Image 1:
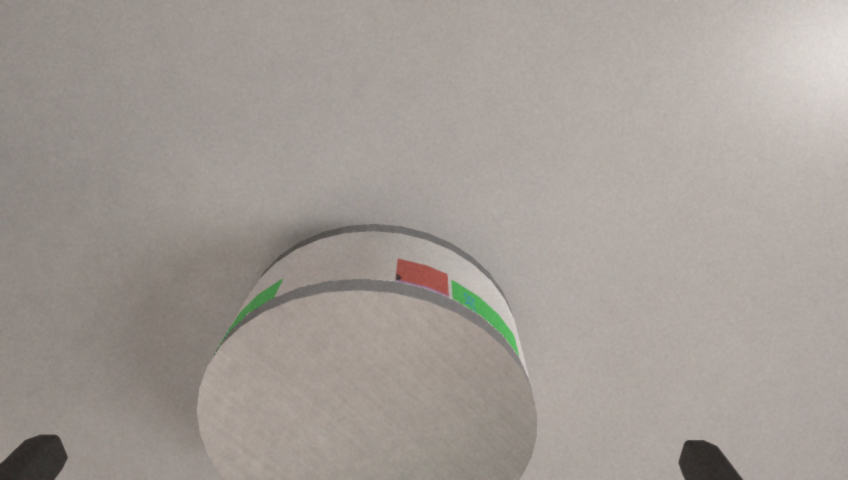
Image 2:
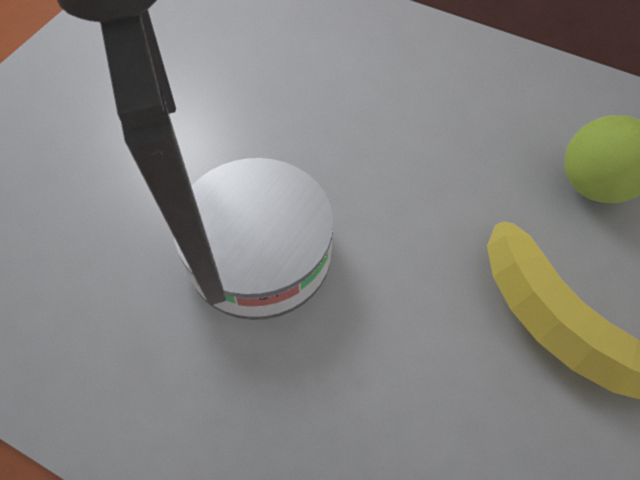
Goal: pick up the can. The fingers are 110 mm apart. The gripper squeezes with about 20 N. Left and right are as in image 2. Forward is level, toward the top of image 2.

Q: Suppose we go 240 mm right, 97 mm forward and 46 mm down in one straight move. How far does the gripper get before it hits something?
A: About 225 mm
